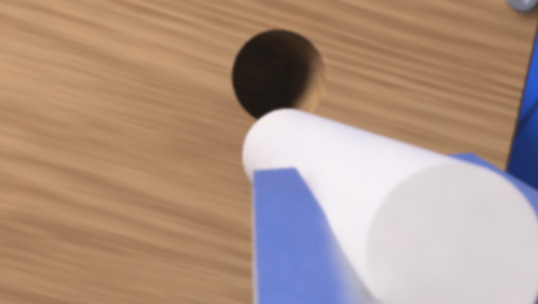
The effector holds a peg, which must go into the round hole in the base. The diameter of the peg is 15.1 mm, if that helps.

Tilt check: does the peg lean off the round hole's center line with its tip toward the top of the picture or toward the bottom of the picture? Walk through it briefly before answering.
Tip at (288, 155)
50 mm back along its center line: (368, 203)
If it were straight, that would be at (383, 188)
The difference has a component of 14.8 px toward the bottom of the picture
At about 9.23 px/mm, that's 14.8 / 9.23 = 1.6 mm
Its tail end leans asin(1.6 / 50) = 2° that way, so its tip points toward the top of the picture
Final answer: Up
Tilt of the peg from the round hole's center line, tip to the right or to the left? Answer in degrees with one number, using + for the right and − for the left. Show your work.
Tip at (288, 155)
50 mm back along its center line: (368, 203)
If it were straight, that would be at (383, 188)
The difference has a component of 14.8 px to the left
At about 8.82 px/mm, that's 14.8 / 8.82 = 1.7 mm
Its tail end leans asin(1.7 / 50) = 2° that way, so its tip points to the right
Final answer: 2
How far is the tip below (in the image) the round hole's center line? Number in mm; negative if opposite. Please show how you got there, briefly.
Tip at (288, 155), round hole at (279, 77)
Gap along the axis ≈ 13.0 mm
Pushed straight in, it lands at (273, 150)
Its miss has a component of 73.4 px toward the bottom of the picture
Scale that way ≈ 5.72 px/mm
Offset = 73.4 / 5.72 = 12.8 mm
Final answer: 12.8
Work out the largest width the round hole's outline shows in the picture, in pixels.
97 px
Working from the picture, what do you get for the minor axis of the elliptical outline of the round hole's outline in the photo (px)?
94 px
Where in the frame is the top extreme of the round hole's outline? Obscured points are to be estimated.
(278, 29)
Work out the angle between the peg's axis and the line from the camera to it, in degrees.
12°
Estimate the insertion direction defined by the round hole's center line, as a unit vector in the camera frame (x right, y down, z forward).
[-0.10, 0.12, 0.99]
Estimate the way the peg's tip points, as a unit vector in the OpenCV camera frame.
[-0.06, 0.09, 0.99]
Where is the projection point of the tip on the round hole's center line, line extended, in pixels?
(294, 76)
